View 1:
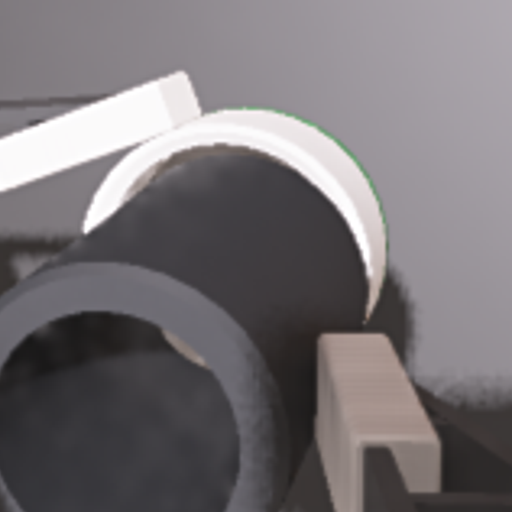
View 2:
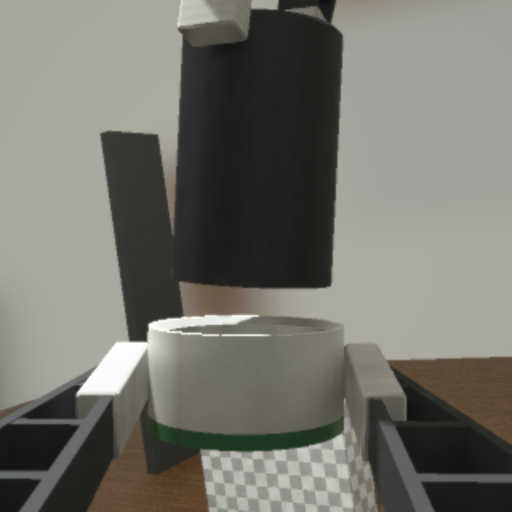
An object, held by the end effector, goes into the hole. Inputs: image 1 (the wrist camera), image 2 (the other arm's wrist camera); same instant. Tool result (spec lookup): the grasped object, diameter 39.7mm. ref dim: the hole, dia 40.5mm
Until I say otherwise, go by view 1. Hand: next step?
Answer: Swing the object's tail end 3 deg up in the image, pivoting on its tip. Shift the object 4.6 mm left and 0.7 mm down in the image. Then push it straight in.
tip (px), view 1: [236, 283]
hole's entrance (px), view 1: [221, 271]
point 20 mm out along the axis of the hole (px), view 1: [190, 301]
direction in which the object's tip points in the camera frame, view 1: [0.32, -0.17, 0.93]
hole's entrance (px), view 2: [246, 324]
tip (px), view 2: [251, 281]
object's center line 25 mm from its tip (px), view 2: [256, 180]
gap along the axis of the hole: 10.2 mm
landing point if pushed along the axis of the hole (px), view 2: [251, 322]
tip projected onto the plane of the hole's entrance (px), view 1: [249, 268]
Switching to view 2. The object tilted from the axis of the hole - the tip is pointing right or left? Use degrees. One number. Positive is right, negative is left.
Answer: -3
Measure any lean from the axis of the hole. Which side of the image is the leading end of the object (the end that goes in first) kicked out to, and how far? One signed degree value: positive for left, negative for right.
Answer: 3°
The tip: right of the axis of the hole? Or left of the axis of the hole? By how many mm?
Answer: right, 1.1 mm
